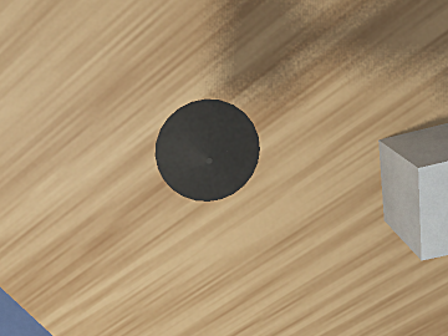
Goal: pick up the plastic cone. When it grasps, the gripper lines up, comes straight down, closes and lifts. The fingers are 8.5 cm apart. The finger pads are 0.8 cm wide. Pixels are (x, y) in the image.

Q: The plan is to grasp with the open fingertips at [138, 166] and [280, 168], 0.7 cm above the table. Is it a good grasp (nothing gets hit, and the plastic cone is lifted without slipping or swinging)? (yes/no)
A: no
